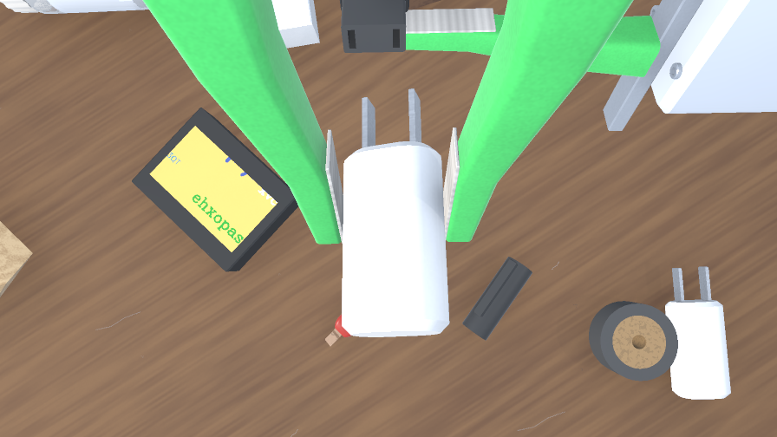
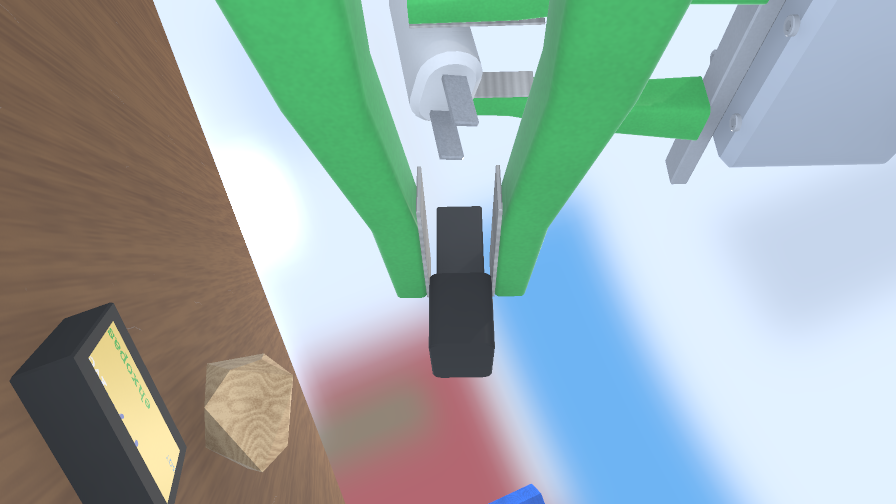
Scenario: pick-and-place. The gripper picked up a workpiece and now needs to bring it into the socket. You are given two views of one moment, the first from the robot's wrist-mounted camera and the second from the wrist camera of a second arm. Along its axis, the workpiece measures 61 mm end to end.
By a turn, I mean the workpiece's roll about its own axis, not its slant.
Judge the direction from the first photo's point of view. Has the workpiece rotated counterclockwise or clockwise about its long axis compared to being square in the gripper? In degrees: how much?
Counterclockwise, 17 degrees
